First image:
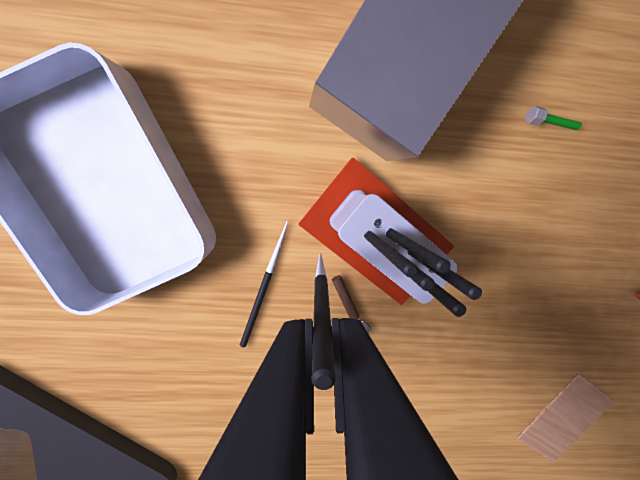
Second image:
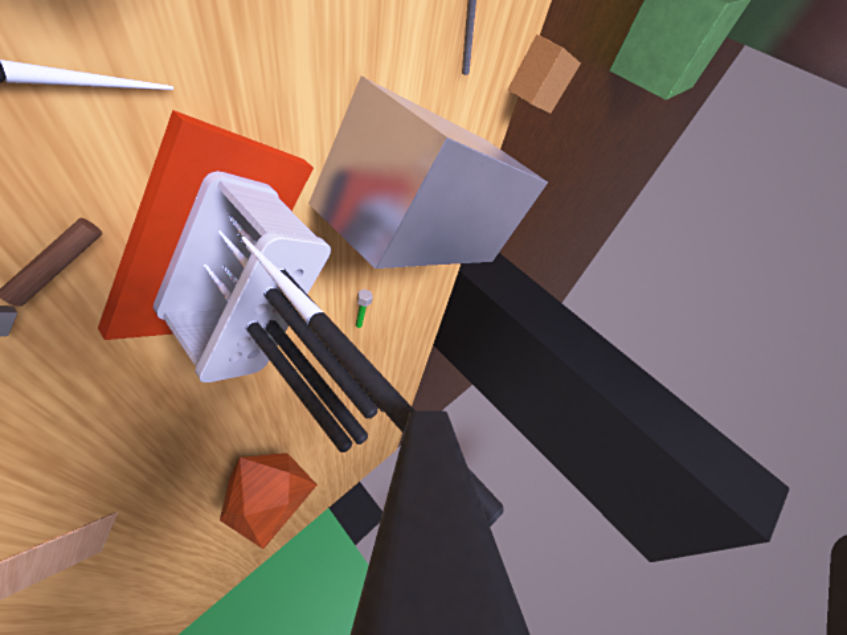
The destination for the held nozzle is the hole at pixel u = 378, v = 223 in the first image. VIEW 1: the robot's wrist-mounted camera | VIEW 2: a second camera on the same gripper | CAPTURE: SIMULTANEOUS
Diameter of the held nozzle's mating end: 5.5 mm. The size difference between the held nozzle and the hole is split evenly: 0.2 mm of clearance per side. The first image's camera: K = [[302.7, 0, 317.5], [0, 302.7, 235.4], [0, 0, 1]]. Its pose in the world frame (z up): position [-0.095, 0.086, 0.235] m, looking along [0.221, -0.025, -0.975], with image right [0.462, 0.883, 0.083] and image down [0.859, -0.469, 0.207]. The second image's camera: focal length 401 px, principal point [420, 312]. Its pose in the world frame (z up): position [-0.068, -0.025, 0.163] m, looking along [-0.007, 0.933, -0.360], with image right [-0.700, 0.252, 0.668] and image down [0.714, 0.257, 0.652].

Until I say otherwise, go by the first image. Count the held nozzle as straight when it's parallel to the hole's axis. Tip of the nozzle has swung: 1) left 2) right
2
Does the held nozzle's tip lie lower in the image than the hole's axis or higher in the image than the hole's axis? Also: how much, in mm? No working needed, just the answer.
17.2 mm lower
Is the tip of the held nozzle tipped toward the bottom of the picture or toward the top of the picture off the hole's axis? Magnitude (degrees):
0°
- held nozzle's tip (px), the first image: [320, 253]
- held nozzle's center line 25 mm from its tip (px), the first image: [320, 267]
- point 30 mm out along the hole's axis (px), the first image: [395, 233]
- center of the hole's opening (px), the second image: [297, 274]
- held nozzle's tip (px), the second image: [243, 238]
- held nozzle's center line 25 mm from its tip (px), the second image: [282, 281]
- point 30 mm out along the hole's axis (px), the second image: [339, 320]
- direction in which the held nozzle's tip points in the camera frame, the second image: [-0.67, -0.61, 0.43]
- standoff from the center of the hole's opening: 4.6 mm
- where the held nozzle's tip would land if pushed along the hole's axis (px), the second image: [236, 229]
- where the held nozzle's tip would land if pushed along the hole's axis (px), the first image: [319, 251]
